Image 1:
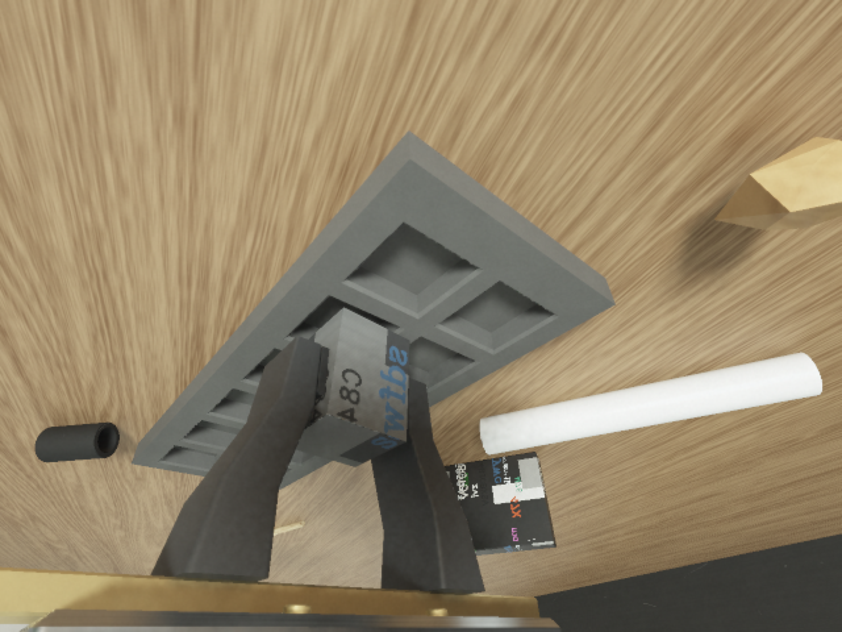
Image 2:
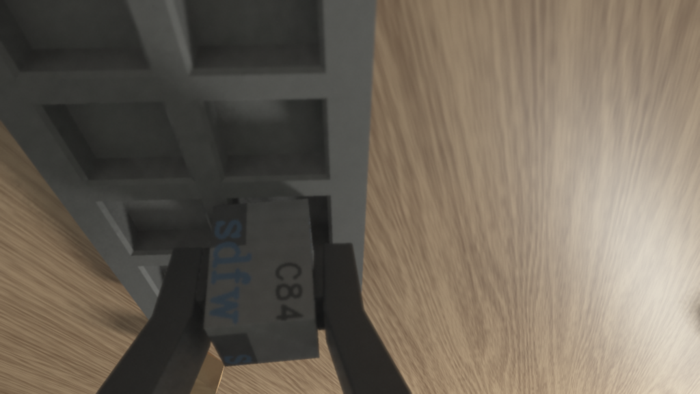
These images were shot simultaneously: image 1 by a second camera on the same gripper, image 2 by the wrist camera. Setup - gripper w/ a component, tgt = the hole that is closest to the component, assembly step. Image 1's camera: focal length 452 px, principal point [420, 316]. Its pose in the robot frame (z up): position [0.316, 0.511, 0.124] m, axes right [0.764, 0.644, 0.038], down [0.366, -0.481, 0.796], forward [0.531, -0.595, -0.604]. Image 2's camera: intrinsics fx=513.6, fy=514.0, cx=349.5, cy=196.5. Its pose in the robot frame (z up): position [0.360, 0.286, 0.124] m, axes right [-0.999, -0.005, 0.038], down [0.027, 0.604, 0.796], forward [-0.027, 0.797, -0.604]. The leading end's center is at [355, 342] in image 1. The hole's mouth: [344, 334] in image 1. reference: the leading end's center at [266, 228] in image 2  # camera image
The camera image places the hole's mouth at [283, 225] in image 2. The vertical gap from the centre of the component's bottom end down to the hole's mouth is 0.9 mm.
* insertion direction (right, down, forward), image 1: [-0.04, -0.80, 0.60]
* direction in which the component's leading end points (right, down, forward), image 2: [-0.10, -0.79, 0.60]
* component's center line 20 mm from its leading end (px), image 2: [266, 291]
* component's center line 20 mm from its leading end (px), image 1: [348, 397]
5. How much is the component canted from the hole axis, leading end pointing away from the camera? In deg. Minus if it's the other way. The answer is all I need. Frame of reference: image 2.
0.7
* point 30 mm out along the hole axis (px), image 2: [279, 325]
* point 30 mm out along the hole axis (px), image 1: [336, 423]
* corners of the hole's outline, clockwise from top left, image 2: [230, 200], [327, 197], [329, 248], [245, 250]
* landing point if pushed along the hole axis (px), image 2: [266, 225]
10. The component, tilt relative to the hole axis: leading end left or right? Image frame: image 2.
left
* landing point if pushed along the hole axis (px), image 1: [355, 339]
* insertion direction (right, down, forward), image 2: [-0.04, -0.80, 0.60]
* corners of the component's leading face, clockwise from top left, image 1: [302, 344], [343, 307], [409, 339], [365, 371]
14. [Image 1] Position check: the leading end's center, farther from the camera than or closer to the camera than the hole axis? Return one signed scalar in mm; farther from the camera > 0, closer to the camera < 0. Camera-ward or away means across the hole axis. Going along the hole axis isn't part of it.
2.9
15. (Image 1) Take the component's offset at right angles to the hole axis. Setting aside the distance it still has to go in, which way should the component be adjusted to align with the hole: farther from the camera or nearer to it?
Nearer
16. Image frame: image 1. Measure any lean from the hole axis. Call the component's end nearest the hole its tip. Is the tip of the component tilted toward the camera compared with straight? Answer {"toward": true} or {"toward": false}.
{"toward": false}
